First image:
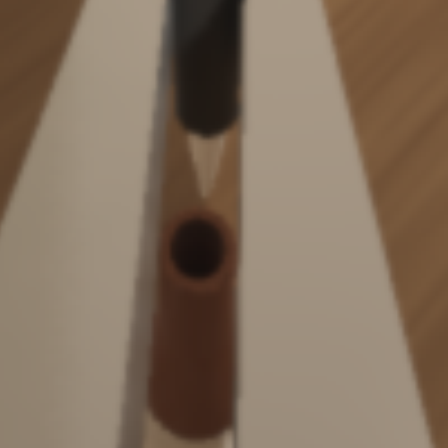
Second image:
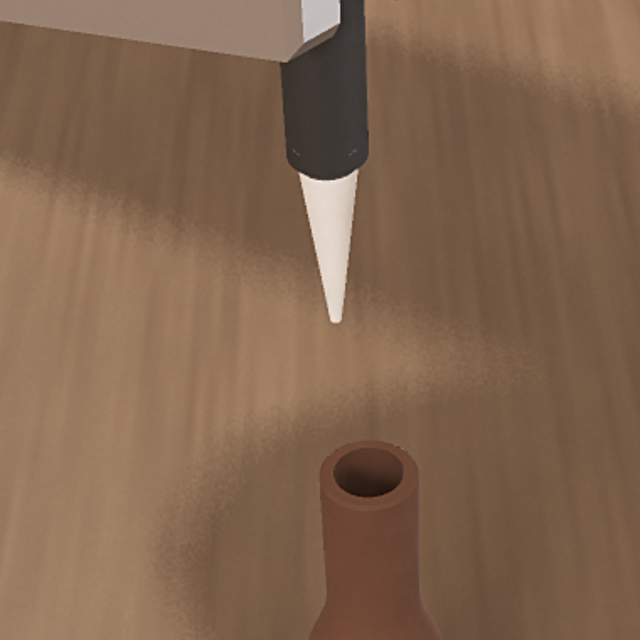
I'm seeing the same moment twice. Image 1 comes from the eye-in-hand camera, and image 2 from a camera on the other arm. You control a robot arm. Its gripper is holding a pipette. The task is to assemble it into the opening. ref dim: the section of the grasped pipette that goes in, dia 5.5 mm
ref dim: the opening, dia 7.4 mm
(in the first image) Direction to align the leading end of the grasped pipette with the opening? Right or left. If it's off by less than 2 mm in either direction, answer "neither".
neither

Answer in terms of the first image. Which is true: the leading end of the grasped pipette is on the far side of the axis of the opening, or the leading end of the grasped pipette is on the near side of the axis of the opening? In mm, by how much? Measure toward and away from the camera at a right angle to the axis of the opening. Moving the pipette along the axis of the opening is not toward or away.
Near side, 2.7 mm

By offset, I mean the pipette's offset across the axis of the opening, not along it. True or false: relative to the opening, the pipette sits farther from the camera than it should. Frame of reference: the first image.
False

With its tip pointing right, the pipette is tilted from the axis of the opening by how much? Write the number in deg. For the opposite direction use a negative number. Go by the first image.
0
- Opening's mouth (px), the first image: x=197, y=248
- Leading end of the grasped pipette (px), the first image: x=205, y=192
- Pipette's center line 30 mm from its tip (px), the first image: x=207, y=46
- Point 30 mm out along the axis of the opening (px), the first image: x=198, y=124
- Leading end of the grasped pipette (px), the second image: x=336, y=319
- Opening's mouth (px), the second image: x=368, y=472
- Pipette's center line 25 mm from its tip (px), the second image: x=324, y=95
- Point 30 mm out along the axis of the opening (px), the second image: x=360, y=242
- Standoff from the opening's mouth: 20.0 mm
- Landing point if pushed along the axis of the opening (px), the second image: x=343, y=465
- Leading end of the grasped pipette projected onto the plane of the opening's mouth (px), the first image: x=204, y=271
